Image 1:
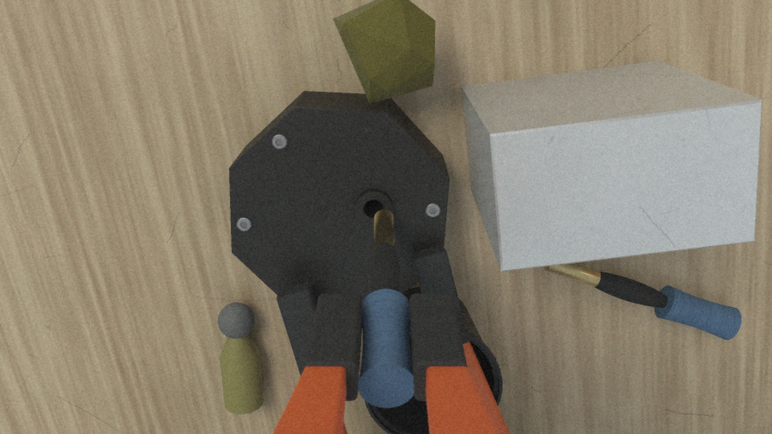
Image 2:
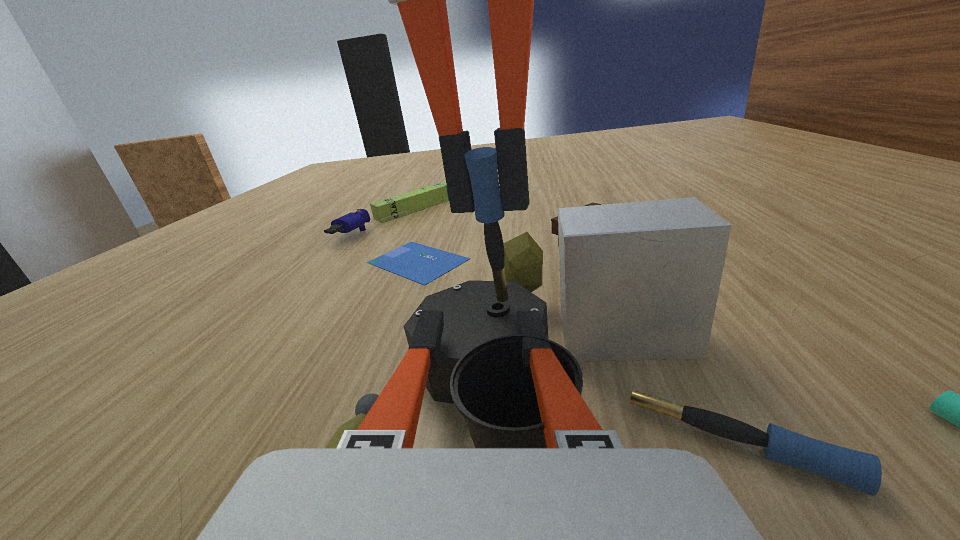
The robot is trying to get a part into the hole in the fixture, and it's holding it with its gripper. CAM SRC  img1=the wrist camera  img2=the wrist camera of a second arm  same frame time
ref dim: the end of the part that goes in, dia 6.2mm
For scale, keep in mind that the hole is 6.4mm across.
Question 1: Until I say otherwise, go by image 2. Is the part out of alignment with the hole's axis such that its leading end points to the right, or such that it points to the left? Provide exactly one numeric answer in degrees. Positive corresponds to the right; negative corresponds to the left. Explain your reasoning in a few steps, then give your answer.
Leading end at (502, 298)
50 mm back along its center line: (489, 213)
If it were straight, that would be at (492, 206)
The difference has a component of 3.3 px to the left
At about 2.2 px/mm, that's 3.3 / 2.2 = 1.5 mm
Its tail end leans asin(1.5 / 50) = 2° that way, so its leading end points to the right
Answer: +2
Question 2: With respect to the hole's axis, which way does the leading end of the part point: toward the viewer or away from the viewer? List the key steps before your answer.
If it were straight, the part would be seen about 58° from end-on
It's seen about 49° from end-on
Its tail end leans 58 - 49 = 9° toward the viewer, so its leading end points away from the viewer
Answer: Away
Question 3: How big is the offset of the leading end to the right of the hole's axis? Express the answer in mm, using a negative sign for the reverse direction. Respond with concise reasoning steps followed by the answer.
Leading end at (502, 298), hole at (497, 306)
Gap along the axis ≈ 5.6 mm
Pushed straight in, it lands at (503, 307)
Its miss has a component of 5.8 px to the right
Scale that way ≈ 1.88 px/mm
Offset = 5.8 / 1.88 = 3.1 mm
Answer: +3.1
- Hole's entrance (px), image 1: (373, 209)
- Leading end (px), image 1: (384, 217)
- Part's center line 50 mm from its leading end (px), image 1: (385, 311)
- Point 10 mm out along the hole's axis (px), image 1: (373, 220)
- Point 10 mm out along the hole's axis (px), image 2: (495, 290)
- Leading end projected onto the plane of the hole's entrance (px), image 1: (384, 211)
